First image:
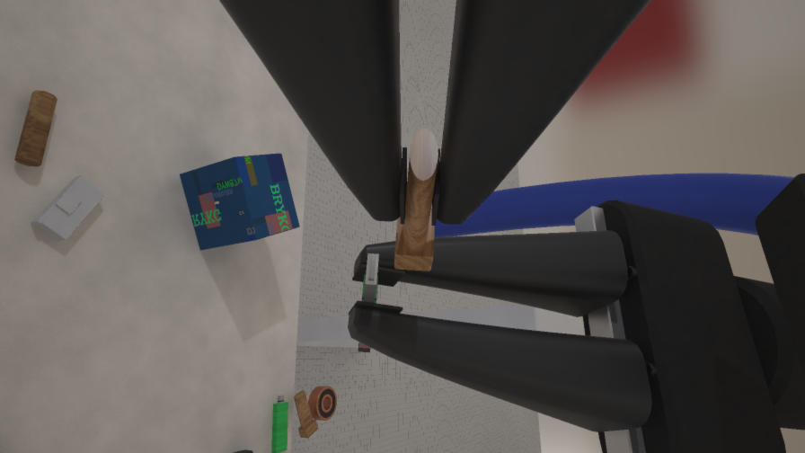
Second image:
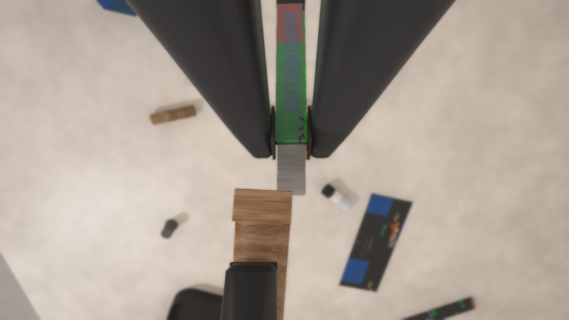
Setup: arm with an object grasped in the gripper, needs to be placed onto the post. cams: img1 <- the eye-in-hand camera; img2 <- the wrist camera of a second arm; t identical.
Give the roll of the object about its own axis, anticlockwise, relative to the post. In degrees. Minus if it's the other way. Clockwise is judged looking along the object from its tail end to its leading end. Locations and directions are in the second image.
-0.1
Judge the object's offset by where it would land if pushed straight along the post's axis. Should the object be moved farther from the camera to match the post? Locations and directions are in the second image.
Yes
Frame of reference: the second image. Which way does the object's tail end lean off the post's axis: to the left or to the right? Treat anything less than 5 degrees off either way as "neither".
neither
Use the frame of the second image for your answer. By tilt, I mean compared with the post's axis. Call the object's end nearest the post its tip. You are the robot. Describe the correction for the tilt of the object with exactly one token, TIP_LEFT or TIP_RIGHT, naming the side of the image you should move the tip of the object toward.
TIP_LEFT
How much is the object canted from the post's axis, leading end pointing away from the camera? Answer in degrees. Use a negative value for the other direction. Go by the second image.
-3.8
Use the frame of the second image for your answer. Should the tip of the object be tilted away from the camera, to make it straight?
Yes
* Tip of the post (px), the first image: (372,267)
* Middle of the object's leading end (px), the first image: (413,244)
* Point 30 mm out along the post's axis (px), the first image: (377,216)
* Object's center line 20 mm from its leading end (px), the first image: (417,206)
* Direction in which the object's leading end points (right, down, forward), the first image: [-0.03, 0.51, 0.86]
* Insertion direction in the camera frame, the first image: [-0.10, 0.46, 0.88]
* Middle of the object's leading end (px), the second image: (264,191)
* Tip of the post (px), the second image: (291,195)
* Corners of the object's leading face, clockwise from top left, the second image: (233,188), (292,190), (292,195), (239,192)
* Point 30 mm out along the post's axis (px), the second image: (291,293)
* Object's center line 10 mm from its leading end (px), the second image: (262,226)
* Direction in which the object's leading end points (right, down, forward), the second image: [0.05, -0.97, 0.22]
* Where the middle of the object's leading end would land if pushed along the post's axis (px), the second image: (264,188)
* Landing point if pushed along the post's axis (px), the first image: (413,245)
